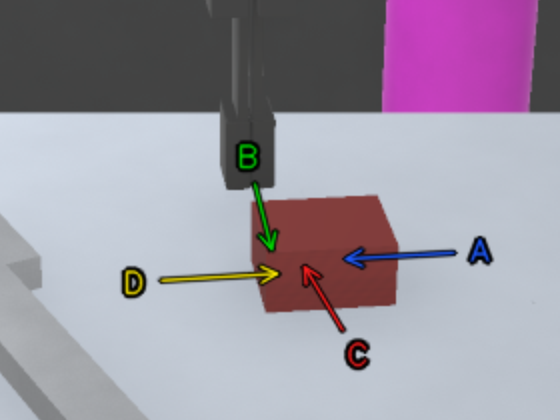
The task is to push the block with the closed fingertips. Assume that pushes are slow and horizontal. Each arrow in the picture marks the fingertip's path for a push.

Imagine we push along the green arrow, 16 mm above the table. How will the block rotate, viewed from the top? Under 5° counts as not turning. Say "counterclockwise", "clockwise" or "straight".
counterclockwise
